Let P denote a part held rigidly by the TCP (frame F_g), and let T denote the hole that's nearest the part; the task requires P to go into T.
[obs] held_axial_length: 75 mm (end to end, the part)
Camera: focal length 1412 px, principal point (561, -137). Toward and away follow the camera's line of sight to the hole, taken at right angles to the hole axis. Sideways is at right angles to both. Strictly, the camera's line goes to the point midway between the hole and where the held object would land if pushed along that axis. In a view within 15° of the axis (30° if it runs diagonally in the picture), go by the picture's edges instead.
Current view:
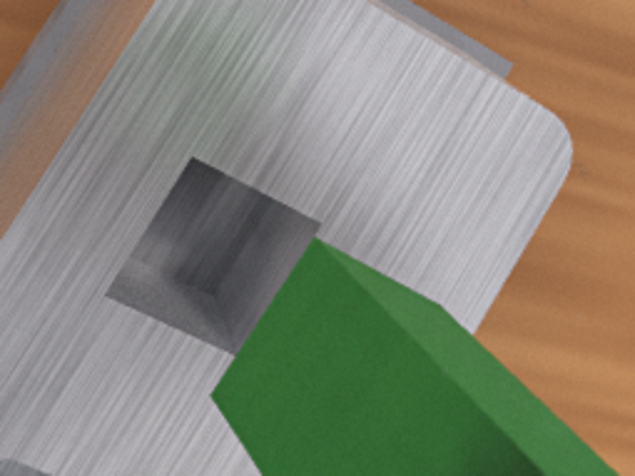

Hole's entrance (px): (216, 258)
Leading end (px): (329, 348)
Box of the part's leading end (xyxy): [209, 236, 440, 455]
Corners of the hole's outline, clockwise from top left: (192, 156), (322, 223), (239, 358), (104, 295)
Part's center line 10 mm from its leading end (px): (378, 405)
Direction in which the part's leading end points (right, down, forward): [-0.52, -0.17, 0.84]
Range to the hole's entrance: 16.4 cm
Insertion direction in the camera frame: [-0.39, -0.10, 0.92]

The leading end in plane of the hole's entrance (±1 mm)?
No
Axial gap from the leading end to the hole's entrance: 38.2 mm
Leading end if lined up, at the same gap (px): (290, 419)
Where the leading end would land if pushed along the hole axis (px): (247, 203)

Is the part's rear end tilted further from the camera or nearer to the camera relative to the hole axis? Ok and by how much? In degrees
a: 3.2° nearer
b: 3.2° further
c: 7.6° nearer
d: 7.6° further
d

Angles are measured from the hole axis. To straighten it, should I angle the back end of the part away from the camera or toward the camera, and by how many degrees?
Toward the camera, 7.6 degrees

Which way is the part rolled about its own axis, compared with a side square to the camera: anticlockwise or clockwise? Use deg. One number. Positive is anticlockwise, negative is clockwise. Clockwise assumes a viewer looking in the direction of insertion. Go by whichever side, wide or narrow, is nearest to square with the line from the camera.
18.2

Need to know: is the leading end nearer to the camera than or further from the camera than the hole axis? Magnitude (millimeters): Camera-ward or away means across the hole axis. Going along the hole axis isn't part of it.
Nearer, 3.8 mm

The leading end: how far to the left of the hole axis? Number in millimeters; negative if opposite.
-5.5

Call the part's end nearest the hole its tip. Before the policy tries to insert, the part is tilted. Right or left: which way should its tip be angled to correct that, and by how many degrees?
Right, 6.3 degrees

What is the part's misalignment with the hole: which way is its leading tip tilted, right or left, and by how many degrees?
Left, 6.3 degrees
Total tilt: 9.9°
